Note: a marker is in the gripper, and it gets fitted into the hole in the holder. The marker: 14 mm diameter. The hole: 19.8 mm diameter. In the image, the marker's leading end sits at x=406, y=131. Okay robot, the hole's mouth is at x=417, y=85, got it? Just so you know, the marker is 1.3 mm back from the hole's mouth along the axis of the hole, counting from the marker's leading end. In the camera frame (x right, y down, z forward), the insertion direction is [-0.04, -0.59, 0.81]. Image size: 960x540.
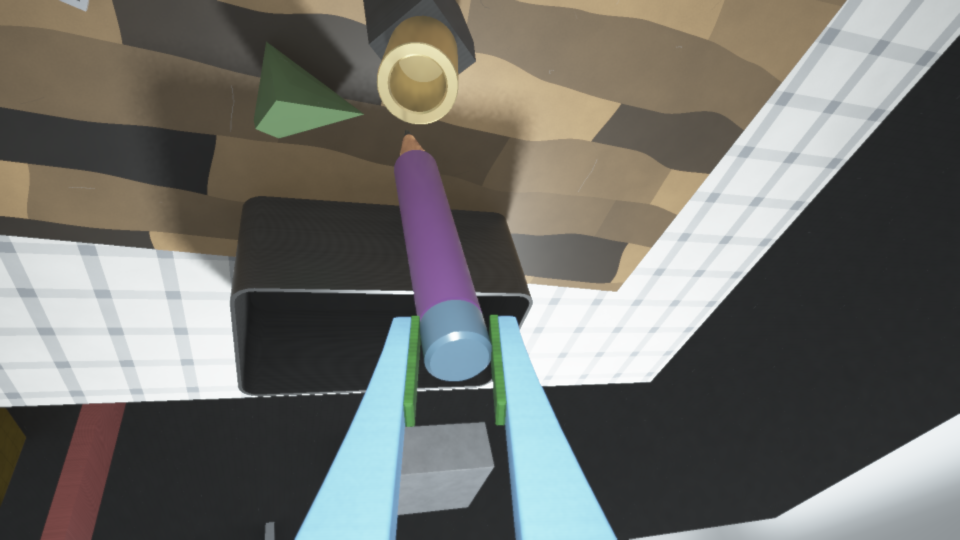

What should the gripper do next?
Tilt the marker's back end 9.0 degrees left, pivoting on its leading end. Shift the marker 17 mm closer to the camera. Then slide it straight in.
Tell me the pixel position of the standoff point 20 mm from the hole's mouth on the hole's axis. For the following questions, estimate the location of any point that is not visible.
x=414, y=104
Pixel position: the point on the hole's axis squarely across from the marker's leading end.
x=417, y=86
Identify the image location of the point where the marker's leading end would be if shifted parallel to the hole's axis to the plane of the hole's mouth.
x=407, y=130
